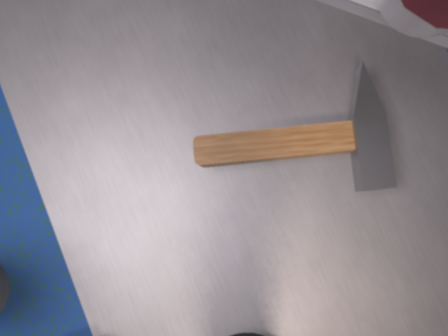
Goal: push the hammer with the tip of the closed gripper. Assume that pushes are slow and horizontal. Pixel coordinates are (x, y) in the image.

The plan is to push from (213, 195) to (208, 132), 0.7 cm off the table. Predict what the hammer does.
It slides, and turns clockwise by about 15° (seen from above).
